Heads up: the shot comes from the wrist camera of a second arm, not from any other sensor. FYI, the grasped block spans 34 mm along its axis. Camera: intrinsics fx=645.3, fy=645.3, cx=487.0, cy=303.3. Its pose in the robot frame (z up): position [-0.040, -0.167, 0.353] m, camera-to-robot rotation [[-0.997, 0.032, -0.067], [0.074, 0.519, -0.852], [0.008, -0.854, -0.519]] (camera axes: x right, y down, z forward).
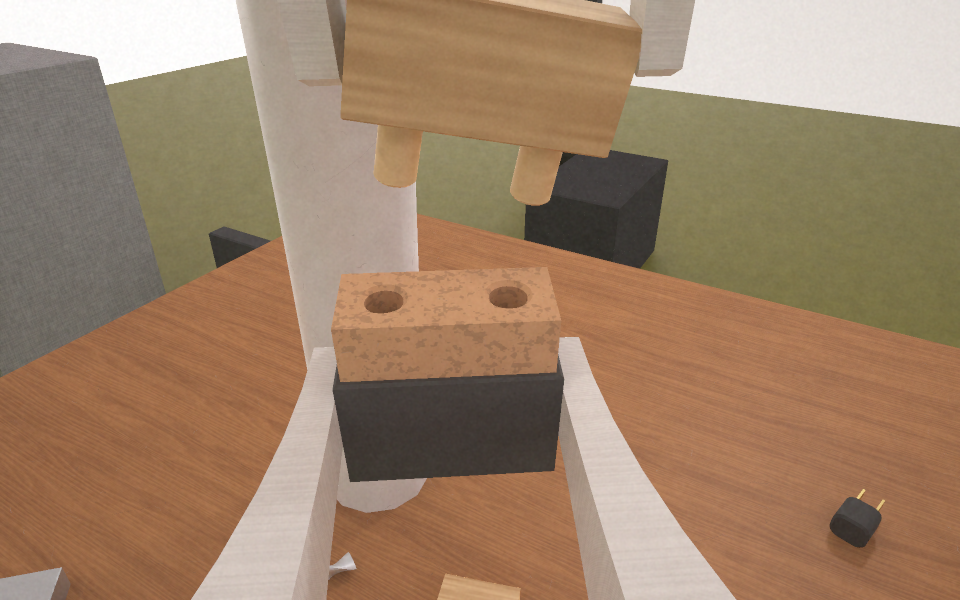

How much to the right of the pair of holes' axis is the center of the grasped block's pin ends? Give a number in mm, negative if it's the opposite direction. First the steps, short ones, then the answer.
Leading end at (463, 188), pair of holes at (446, 296)
Gap along the axis ≈ 23.1 mm
Pushed straight in, it lands at (464, 287)
Its miss has a component of 18.8 px right
Scale that way ≈ 4.81 px/mm
Offset = 18.8 / 4.81 = 3.9 mm
=> +3.9
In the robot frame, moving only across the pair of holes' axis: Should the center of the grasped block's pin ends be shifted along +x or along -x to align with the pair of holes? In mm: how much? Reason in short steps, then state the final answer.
Move right ≈ -3.9 mm, along [-1.00, 0.02, 0.01]
Move to the far side ≈ -2.7 mm, along [-0.02, -1.00, 0.10]
x: -3.9 × -1.0 + -2.7 × -0.02 = 4.0 mm
=> 4.0 mm +x
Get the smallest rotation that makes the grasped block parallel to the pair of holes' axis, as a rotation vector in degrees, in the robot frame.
[0, 10, -1]
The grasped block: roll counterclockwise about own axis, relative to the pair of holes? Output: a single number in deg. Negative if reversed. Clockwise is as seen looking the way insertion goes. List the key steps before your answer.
Across its leading end, its midline runs from (374, 176) to (548, 199)
Matched to the pair of holes, that would run from (374, 176) to (548, 200)
So it's rolled about 1° counterclockwise
=> +1
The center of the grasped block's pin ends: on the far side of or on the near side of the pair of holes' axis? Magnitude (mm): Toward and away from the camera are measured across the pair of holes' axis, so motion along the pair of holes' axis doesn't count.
2.7 mm to the far side
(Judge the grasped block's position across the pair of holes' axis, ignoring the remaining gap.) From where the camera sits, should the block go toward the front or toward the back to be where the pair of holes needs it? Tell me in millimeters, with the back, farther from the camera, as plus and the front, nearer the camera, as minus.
-2.7 mm
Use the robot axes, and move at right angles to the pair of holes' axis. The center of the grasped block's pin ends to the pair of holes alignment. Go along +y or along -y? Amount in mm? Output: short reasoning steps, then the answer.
Move right ≈ -3.9 mm, along [-1.00, 0.02, 0.01]
Move to the far side ≈ -2.7 mm, along [-0.02, -1.00, 0.10]
y: -3.9 × 0.02 + -2.7 × -1.0 = 2.6 mm
=> 2.6 mm +y
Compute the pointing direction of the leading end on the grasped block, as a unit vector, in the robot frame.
[0.17, -0.09, -0.98]
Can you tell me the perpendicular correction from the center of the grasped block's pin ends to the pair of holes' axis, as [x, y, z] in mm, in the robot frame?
[4.0, 2.7, -0.3]
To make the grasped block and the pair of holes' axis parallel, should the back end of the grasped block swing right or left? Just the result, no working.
Left
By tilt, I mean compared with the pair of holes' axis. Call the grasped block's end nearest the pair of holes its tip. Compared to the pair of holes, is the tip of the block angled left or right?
Left.
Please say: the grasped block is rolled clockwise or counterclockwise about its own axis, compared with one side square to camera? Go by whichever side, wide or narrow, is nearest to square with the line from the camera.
Counterclockwise
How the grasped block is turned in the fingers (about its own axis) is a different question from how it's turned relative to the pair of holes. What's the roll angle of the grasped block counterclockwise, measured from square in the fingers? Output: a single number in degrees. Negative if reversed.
+6
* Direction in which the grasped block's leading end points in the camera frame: [-0.19, 0.80, 0.58]
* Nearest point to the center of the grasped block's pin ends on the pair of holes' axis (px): (442, 195)
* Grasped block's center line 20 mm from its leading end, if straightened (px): (461, 81)
